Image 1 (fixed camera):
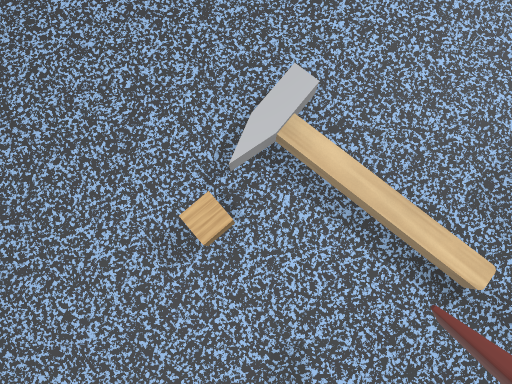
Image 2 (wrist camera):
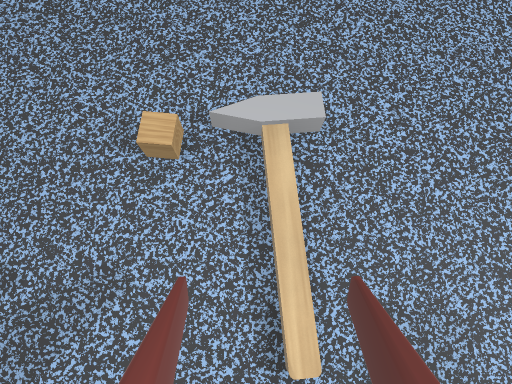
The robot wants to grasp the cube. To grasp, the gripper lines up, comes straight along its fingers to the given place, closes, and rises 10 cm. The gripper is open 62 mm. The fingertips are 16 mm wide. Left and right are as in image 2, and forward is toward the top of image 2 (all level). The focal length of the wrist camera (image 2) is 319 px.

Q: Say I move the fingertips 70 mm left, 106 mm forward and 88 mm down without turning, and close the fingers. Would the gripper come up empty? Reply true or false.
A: false

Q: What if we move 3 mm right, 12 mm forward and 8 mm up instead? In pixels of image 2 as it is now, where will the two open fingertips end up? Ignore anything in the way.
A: [194, 254] and [361, 254]

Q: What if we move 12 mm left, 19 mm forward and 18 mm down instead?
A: [170, 244] and [307, 244]
